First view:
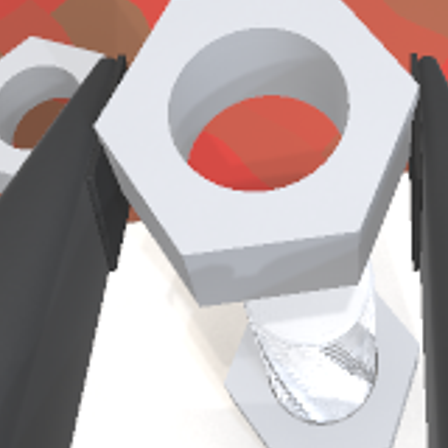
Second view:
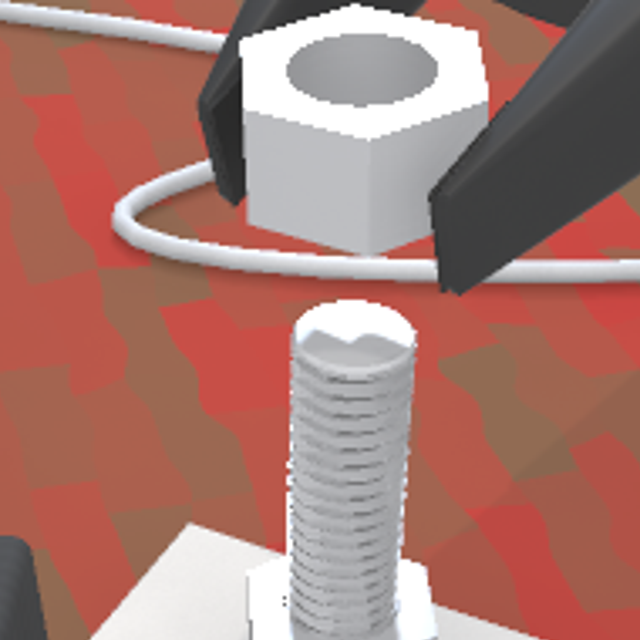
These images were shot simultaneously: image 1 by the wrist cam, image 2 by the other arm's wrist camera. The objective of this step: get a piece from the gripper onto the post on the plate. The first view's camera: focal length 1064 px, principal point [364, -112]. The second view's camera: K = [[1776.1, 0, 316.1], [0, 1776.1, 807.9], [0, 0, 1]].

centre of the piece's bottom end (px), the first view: [268, 168]
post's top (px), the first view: [306, 275]
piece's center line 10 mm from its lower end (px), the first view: [262, 133]
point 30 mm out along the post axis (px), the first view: [292, 200]
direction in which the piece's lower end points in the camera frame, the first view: [-0.01, 0.63, 0.78]
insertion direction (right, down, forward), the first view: [0.01, 0.59, 0.80]
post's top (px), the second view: [354, 333]
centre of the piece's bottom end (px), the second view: [362, 186]
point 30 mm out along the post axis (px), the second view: [363, 149]
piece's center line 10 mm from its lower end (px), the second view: [362, 118]
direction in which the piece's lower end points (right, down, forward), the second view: [0.02, 0.65, 0.76]
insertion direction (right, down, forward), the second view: [-0.03, 0.67, 0.74]
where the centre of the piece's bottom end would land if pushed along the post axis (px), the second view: [353, 355]
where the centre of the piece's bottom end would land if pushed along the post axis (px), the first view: [283, 240]
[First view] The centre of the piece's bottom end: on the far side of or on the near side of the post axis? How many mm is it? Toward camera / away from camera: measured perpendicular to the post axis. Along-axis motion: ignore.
far side, 5.7 mm
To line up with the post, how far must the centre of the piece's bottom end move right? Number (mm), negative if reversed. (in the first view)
+2.2
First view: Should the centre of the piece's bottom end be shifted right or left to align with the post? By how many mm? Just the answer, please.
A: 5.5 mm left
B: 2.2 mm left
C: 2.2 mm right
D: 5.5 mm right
C
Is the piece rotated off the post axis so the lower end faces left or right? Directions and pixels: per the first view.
left
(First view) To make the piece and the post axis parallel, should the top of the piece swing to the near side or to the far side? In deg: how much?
near side, 2°
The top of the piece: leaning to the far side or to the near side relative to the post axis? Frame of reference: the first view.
far side
